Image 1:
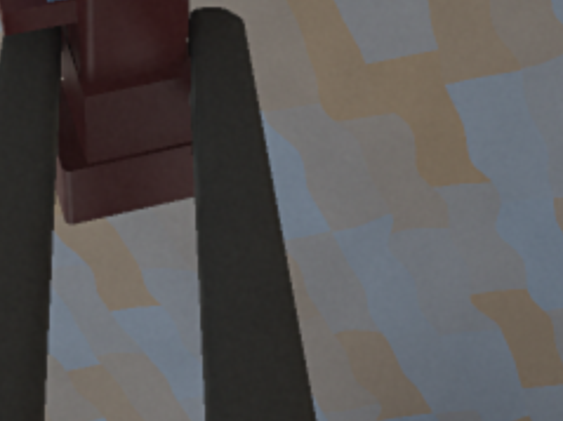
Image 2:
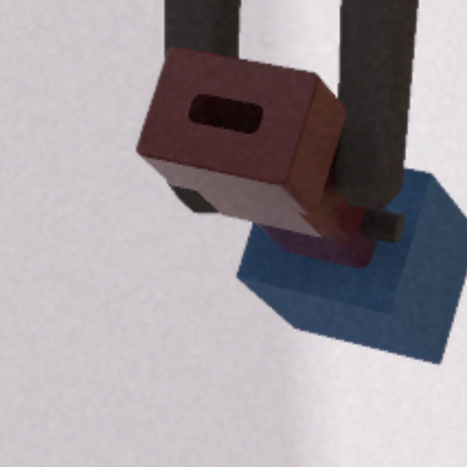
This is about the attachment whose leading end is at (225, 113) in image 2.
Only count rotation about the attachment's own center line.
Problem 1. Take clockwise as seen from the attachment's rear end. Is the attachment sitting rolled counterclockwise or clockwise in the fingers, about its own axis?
Counterclockwise
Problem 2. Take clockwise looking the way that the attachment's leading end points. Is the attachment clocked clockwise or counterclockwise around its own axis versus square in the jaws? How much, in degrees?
15 degrees counterclockwise
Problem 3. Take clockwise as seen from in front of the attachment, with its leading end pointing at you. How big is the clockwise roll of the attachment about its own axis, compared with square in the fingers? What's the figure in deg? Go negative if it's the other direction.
15
